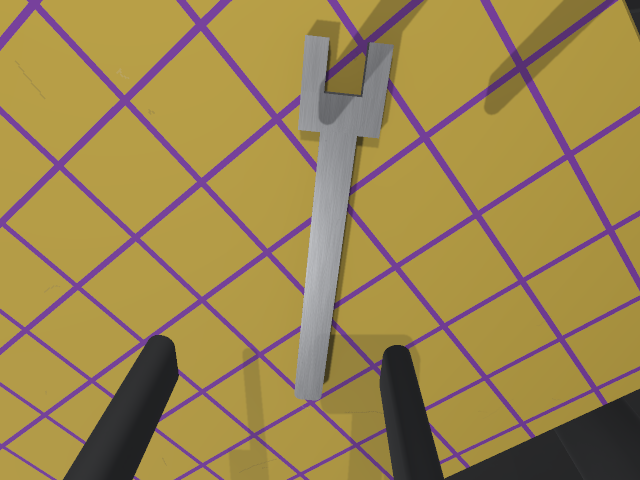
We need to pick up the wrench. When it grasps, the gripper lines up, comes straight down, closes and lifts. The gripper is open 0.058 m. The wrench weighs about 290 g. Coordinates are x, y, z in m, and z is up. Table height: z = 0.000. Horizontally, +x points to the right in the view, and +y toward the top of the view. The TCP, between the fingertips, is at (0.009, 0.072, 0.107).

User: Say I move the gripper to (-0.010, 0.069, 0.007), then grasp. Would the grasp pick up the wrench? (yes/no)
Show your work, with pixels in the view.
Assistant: Open fingertips: (207, 229) and (321, 234)
Their height above the table: 0.007 m
Way in: a finger hits the wrench at (322, 247).
Answer: no

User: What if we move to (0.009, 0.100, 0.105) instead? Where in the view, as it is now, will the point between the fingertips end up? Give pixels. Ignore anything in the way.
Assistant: (275, 278)

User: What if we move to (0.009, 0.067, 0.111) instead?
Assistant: (278, 389)
